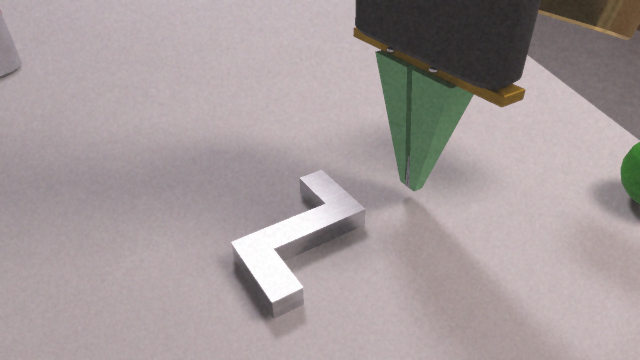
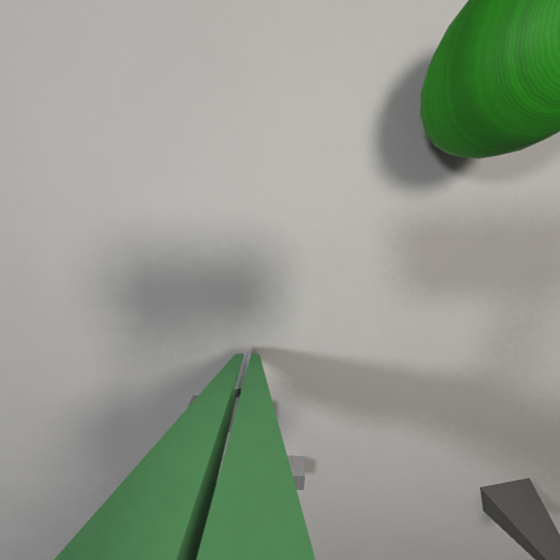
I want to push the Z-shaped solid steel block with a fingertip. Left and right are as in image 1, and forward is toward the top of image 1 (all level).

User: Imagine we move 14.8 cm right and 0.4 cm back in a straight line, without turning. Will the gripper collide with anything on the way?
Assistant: Yes
